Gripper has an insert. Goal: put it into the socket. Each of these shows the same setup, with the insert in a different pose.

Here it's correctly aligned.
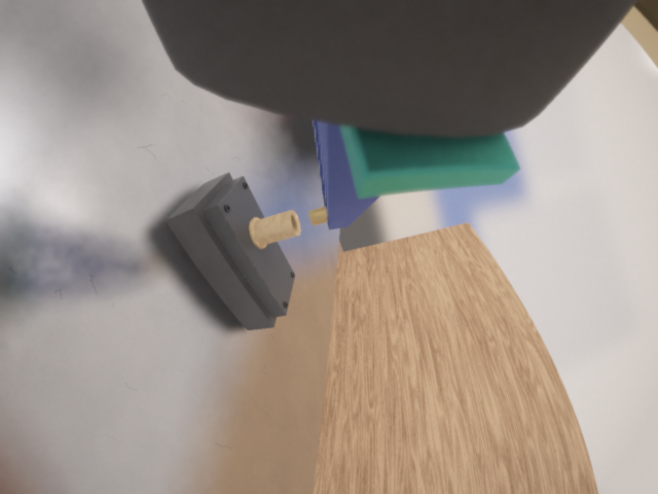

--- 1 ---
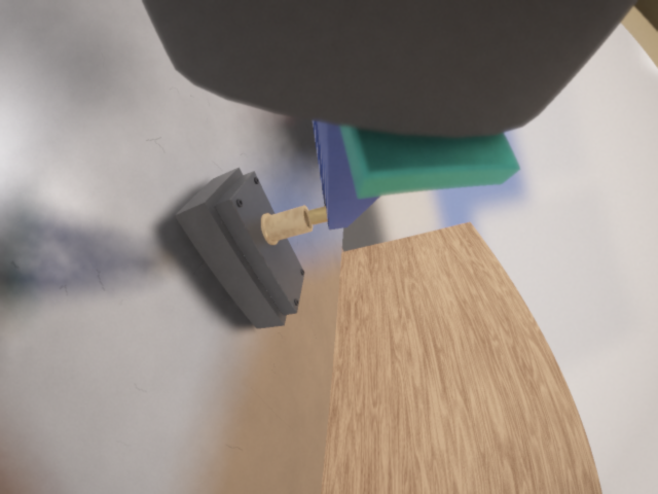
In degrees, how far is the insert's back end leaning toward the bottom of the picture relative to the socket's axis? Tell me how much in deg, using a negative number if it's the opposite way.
2
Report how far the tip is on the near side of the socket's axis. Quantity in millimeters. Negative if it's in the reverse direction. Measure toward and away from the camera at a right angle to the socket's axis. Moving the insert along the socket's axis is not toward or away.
-0.1
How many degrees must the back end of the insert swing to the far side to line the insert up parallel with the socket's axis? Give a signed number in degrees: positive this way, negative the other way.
1
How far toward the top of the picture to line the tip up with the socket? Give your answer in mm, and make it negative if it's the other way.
0.0

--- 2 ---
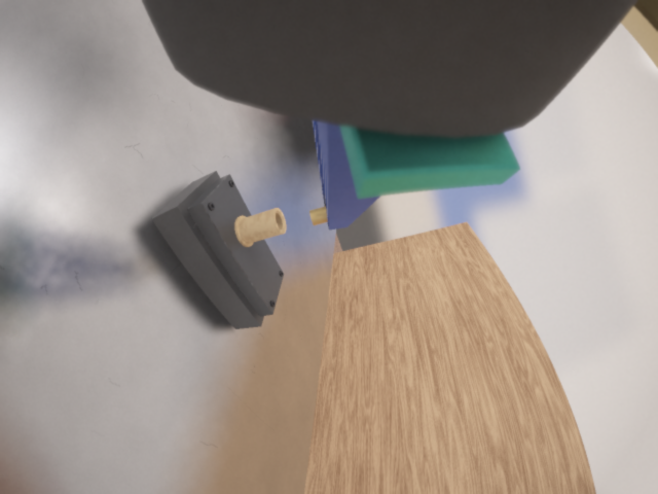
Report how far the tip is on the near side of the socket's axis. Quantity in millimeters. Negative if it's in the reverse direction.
-1.7
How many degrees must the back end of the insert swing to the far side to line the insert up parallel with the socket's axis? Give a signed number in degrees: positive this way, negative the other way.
-9
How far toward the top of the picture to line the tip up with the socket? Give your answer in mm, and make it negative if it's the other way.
3.7

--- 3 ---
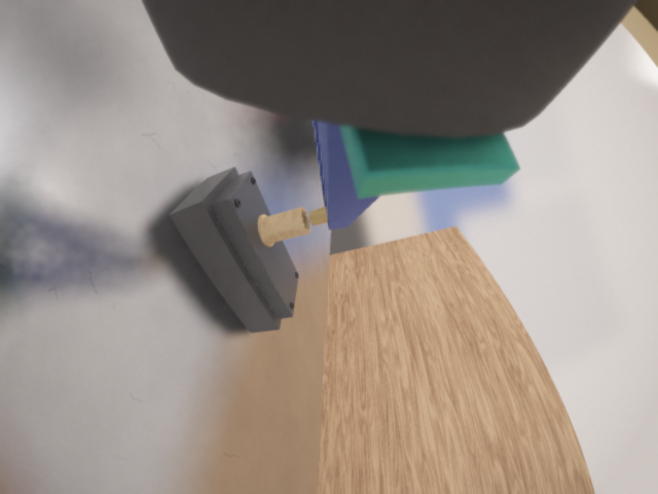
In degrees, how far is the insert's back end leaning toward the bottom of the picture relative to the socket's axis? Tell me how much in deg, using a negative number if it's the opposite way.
-2
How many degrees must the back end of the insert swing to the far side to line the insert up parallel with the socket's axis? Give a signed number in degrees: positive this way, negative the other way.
8
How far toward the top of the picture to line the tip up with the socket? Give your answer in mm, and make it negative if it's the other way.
0.0

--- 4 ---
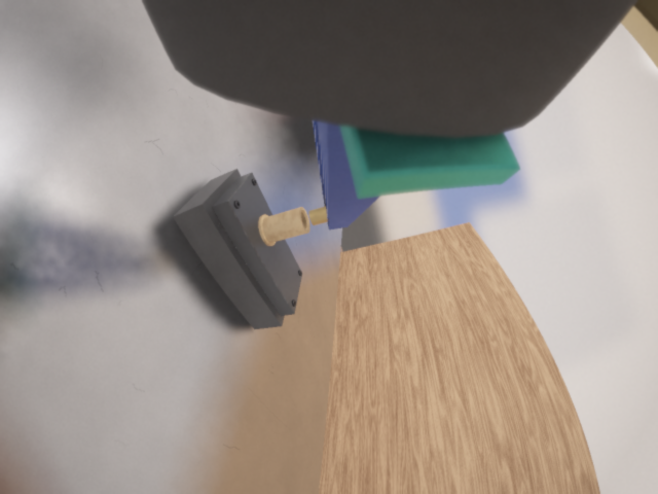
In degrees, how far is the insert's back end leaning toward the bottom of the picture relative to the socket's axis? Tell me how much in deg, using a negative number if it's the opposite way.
0
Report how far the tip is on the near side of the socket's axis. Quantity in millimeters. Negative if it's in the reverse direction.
0.2
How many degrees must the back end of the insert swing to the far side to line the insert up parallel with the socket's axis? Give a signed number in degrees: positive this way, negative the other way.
0
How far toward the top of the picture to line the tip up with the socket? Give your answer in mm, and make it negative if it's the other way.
0.0

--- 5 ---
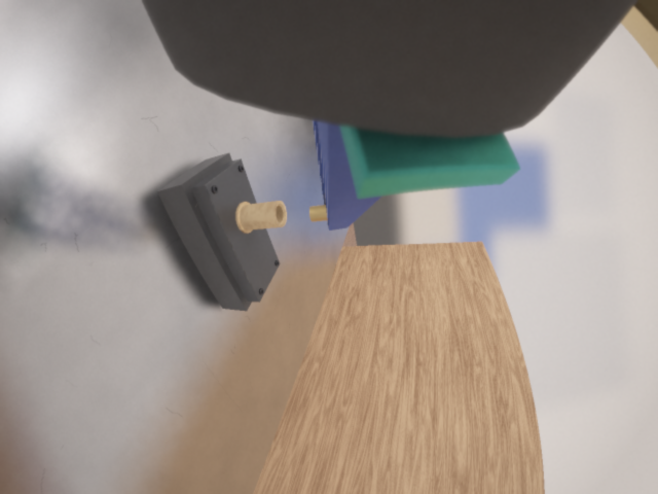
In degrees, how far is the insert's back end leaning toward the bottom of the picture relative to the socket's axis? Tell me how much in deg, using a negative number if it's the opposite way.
-1
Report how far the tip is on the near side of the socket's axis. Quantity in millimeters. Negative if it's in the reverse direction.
-4.1
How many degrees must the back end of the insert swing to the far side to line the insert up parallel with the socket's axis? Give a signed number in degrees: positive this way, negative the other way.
-7
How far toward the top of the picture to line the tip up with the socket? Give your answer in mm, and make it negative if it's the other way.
1.8
